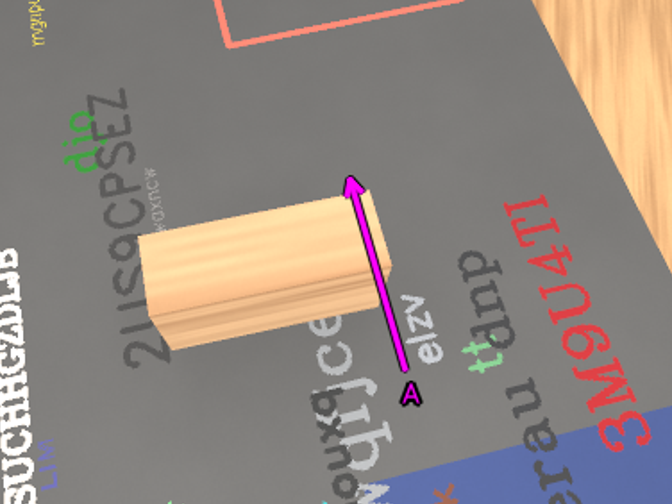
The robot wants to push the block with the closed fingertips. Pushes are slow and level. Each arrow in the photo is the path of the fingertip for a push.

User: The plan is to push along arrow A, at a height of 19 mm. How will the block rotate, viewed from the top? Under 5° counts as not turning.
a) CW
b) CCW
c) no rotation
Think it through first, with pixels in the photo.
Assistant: The push goes from (405, 369) to (350, 179).
In the photo, it goes mostly up.
The center of mass is at (266, 274). Projected to the push's height, it's at (265, 269).
The push's line passes right of the center of mass.
Pushing up, right of the center of mass, turns it counterclockwise.
Answer: b
